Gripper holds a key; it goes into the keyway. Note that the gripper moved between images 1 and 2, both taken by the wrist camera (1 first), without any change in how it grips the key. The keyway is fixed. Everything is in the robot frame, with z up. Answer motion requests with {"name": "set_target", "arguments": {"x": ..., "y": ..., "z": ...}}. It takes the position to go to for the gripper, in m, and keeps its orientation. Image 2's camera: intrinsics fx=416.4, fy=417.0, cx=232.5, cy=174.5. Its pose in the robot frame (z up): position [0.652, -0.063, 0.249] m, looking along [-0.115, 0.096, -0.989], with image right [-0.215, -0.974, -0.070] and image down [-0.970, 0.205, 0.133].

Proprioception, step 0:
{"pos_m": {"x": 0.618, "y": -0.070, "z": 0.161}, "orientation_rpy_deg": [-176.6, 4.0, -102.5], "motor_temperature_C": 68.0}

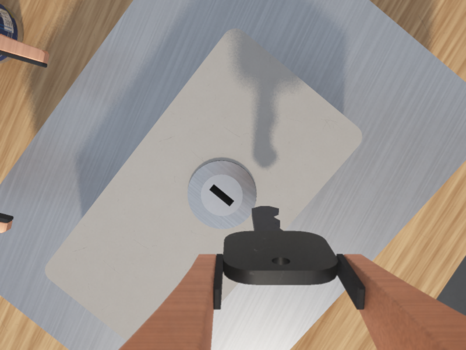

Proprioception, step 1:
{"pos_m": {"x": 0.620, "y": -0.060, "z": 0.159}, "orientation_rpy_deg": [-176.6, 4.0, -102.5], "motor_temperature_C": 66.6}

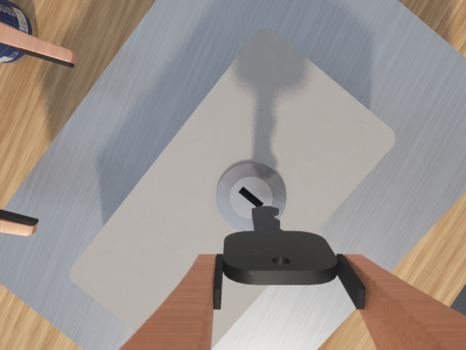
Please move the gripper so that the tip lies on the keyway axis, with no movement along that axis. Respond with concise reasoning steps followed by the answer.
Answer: Now at {"x": 0.620, "y": -0.060, "z": 0.159}
Move by {"x": 0.003, "y": 0.004, "z": 0.000}
x: 0.620 + 0.003 = 0.623
y: -0.060 + 0.004 = -0.056
z: 0.159 + 0.000 = 0.159
So: {"name": "set_target", "arguments": {"x": 0.623, "y": -0.056, "z": 0.159}}
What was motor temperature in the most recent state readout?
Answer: 66.6 C
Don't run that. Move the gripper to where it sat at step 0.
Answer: {"name": "set_target", "arguments": {"x": 0.618, "y": -0.070, "z": 0.161}}
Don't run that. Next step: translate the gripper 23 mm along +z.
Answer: {"name": "set_target", "arguments": {"x": 0.620, "y": -0.060, "z": 0.182}}
